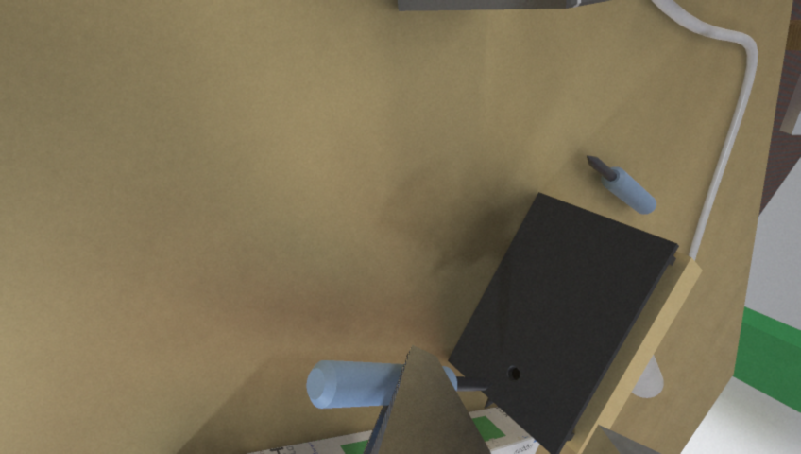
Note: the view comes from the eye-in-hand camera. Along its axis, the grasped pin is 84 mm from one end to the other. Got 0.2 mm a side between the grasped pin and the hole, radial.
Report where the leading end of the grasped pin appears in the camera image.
(492, 383)
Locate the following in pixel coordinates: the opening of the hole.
(513, 373)
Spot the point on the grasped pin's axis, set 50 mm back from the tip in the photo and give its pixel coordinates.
(406, 383)
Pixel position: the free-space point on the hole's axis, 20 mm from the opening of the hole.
(486, 371)
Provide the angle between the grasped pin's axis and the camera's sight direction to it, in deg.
30°
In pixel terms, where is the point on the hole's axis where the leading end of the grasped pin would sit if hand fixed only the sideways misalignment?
(505, 373)
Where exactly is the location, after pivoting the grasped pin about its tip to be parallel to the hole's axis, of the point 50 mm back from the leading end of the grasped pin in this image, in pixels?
(405, 379)
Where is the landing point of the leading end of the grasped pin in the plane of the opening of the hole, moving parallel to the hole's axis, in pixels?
(499, 384)
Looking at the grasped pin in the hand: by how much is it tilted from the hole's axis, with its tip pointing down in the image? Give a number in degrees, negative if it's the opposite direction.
-1
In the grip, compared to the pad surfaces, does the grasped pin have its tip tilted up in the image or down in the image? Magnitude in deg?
Down, 2°
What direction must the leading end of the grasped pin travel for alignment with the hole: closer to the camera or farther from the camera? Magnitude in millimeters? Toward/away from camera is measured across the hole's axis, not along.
Closer, 6.0 mm
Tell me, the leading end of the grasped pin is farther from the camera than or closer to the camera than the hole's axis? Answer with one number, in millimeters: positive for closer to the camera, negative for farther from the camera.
-6.0
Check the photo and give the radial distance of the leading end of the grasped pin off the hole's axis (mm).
7.4 mm
